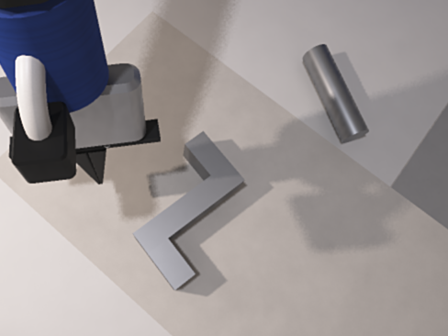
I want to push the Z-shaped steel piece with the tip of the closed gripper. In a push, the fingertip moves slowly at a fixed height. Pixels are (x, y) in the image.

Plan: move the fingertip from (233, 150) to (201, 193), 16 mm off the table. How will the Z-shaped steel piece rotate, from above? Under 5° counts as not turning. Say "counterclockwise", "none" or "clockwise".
none
